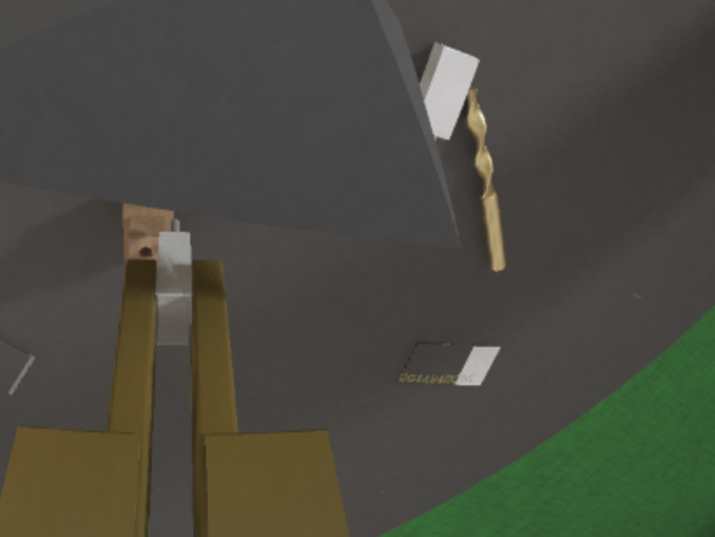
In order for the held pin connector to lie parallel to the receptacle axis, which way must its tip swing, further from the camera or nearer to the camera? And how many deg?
0 degrees
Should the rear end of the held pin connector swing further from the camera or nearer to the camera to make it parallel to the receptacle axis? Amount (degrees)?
0 degrees
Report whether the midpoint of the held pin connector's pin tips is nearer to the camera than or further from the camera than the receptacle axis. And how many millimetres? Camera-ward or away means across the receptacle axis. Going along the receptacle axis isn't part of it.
nearer, 9 mm
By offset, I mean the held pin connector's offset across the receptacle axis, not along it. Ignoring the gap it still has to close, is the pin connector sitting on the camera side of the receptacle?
Yes
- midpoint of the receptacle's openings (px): (146, 262)
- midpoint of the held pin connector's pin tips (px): (174, 233)
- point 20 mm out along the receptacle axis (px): (141, 313)
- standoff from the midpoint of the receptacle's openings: 1 mm
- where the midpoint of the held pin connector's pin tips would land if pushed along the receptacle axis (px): (174, 230)
